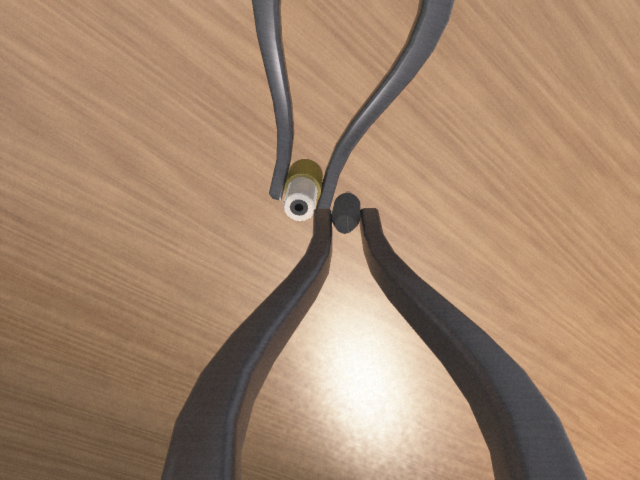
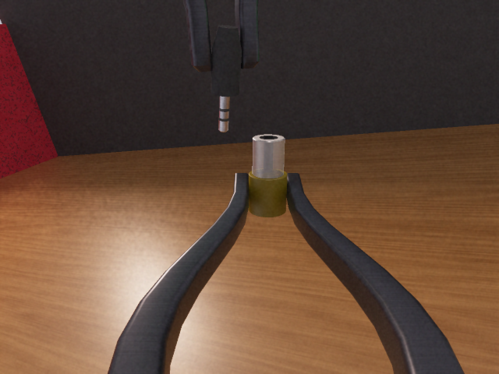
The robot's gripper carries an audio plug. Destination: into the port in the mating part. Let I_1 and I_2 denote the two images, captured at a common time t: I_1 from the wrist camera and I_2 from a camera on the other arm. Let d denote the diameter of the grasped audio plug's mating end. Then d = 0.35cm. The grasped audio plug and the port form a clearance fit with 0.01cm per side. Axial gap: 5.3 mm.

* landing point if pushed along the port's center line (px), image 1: (348, 188)
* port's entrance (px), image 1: (298, 207)
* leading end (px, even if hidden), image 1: (348, 195)
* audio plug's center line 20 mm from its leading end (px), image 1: (346, 210)
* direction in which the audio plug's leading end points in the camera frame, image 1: [0.09, -0.35, 0.93]
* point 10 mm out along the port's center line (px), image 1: (296, 220)
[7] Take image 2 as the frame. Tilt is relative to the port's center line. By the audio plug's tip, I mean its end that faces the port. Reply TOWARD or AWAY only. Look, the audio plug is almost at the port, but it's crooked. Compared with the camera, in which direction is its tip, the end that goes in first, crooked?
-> AWAY
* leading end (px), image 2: (223, 130)
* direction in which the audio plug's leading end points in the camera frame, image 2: [-0.08, 0.86, 0.51]
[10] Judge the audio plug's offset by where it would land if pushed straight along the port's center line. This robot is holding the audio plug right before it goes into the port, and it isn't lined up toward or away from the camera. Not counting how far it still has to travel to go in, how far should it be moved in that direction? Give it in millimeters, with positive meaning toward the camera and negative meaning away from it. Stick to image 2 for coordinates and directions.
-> -13.4 mm
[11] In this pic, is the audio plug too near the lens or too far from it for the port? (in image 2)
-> Too near
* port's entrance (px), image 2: (268, 137)
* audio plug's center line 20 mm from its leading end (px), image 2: (225, 74)
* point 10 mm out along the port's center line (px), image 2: (269, 112)
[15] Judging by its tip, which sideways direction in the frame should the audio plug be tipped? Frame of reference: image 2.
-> Right
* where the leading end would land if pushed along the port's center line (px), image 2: (223, 145)
